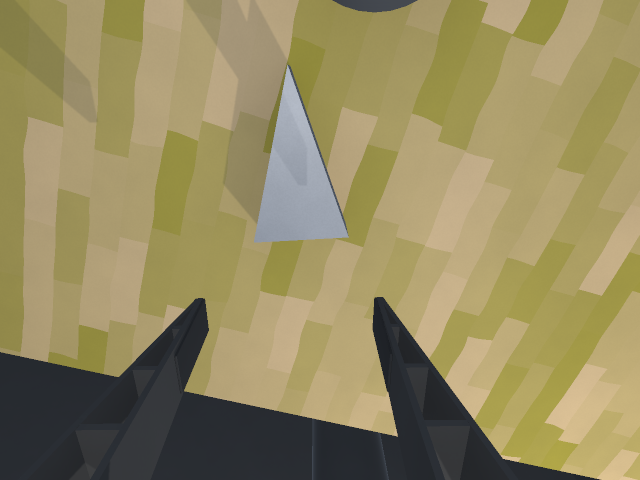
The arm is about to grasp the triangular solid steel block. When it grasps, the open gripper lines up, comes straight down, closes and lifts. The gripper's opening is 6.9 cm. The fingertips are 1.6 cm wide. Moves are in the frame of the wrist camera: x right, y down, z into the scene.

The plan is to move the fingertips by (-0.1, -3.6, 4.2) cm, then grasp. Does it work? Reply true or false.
true
